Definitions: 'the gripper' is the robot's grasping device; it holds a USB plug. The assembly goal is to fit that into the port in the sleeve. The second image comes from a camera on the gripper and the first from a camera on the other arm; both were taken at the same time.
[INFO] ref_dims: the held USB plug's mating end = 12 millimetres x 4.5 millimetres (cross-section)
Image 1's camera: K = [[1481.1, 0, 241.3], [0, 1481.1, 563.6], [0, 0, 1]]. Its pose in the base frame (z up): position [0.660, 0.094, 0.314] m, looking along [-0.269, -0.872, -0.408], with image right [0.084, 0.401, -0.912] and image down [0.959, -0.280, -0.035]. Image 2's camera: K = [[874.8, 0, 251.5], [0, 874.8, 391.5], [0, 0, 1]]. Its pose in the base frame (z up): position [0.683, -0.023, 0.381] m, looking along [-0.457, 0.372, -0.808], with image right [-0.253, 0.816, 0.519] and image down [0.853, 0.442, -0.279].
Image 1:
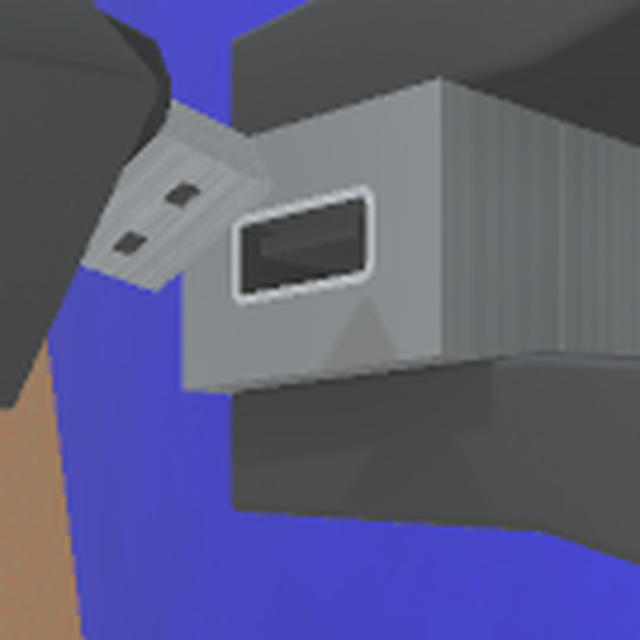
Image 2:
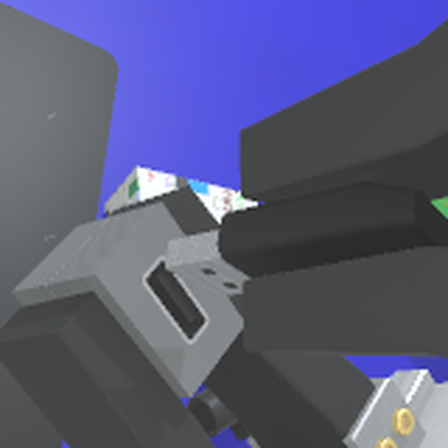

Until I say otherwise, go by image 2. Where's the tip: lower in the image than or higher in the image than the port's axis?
higher
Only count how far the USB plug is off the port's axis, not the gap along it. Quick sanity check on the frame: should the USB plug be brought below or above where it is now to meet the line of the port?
Below
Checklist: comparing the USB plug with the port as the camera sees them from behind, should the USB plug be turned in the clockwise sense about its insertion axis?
Yes
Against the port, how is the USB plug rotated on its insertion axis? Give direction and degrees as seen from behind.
Anticlockwise 29.2°
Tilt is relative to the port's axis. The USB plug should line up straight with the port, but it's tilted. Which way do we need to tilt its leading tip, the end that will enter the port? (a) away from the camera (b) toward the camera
a
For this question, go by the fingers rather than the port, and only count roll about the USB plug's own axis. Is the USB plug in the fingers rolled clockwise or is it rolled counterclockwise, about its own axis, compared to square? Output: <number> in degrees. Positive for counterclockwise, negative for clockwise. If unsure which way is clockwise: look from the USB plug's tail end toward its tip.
-16.1
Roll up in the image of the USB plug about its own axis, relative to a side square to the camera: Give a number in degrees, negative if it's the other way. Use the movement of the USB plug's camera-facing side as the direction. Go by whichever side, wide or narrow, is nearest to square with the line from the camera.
+29.5
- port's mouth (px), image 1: [299, 247]
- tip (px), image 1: [205, 218]
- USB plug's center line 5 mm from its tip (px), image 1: [154, 196]
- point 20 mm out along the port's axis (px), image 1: [66, 199]
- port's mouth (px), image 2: [176, 301]
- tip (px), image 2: [192, 270]
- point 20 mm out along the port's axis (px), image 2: [269, 286]
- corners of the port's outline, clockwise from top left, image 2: [162, 259], [206, 320], [190, 341], [144, 280]
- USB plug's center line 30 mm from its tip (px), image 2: [367, 237]
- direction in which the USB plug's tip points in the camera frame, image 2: [-0.80, 0.06, 0.60]
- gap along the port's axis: 5.4 mm
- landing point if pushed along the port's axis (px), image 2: [169, 274]
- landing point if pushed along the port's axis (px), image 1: [261, 230]
